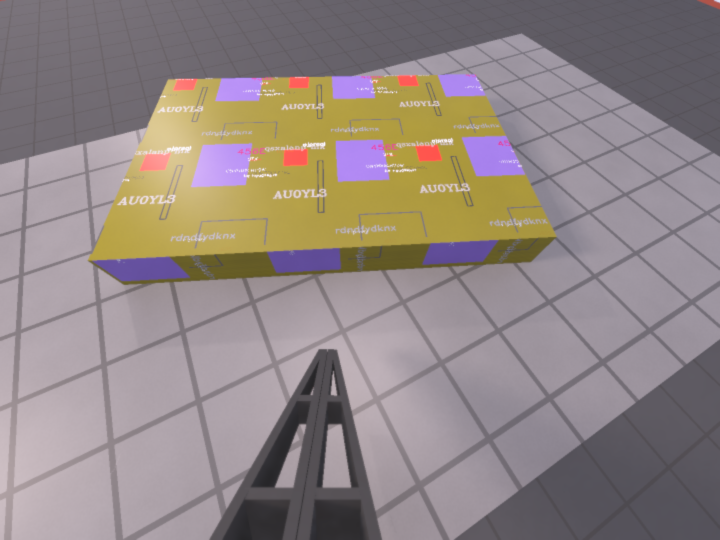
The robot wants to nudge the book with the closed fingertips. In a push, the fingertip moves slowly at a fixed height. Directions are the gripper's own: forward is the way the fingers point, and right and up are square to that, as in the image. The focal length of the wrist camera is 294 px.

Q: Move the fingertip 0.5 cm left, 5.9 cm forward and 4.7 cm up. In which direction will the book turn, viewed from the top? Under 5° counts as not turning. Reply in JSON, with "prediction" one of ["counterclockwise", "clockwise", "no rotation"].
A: {"prediction": "no rotation"}
